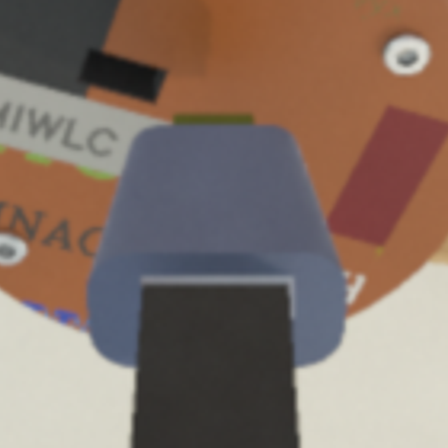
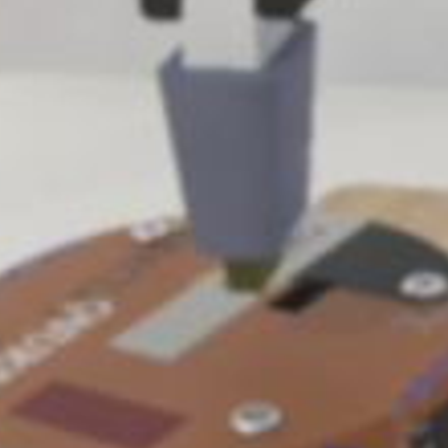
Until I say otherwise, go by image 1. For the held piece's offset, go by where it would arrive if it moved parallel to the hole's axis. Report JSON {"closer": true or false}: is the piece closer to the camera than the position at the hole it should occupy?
{"closer": false}
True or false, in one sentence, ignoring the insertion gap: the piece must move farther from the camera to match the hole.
False, it must not move farther from the camera.
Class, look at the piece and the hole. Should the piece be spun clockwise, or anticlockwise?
clockwise
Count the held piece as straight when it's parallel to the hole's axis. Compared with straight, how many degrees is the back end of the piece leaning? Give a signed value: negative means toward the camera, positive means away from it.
-3°
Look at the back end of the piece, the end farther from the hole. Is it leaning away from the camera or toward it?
Toward it
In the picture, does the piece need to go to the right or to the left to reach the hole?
It needs to go to the left.
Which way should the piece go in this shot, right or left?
It should go left.
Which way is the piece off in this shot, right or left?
It's off to the right.
